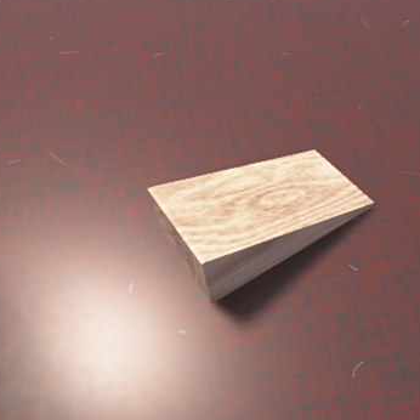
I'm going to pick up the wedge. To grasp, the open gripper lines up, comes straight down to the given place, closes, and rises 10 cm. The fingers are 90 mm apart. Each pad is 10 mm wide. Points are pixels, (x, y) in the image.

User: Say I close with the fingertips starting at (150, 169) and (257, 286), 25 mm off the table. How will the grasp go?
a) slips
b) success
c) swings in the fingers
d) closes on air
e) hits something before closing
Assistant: b
